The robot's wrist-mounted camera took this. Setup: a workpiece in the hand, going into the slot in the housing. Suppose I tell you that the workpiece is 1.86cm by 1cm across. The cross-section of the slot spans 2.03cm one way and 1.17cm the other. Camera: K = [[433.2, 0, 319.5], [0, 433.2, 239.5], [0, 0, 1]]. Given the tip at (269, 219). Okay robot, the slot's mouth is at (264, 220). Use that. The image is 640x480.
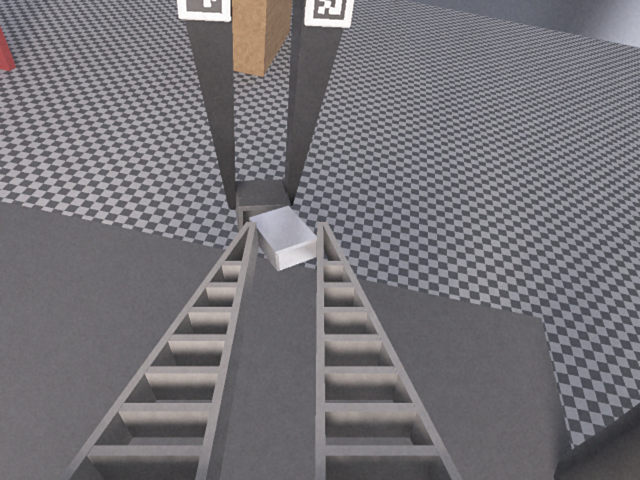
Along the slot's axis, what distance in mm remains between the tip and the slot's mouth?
10.7 mm
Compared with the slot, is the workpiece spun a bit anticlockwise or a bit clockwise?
anticlockwise
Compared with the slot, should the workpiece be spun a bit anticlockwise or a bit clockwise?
clockwise
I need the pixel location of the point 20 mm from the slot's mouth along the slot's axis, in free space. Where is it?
(270, 246)
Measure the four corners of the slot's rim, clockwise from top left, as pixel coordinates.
(242, 210), (286, 208), (285, 228), (243, 231)
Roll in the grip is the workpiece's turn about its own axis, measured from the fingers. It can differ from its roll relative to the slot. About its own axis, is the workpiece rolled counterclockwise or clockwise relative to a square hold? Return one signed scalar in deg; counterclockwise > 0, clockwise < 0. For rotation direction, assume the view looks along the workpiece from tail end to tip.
0
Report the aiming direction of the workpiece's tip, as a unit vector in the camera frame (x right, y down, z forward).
[-0.49, -0.53, 0.69]
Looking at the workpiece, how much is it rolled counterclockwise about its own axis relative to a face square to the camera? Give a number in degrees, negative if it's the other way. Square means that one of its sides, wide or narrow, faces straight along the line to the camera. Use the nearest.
-27
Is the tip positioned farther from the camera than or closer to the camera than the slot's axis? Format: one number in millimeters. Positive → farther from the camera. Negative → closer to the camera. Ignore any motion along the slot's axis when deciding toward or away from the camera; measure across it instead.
-7.3
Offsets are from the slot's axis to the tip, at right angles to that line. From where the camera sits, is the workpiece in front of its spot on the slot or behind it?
in front
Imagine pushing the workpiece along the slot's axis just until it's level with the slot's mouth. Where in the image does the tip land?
(266, 206)
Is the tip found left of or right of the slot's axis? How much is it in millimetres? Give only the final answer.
right, 2.1 mm
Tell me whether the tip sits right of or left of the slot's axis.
right
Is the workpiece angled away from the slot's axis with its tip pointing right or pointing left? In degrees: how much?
left, 16°
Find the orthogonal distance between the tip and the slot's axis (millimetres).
7.6 mm
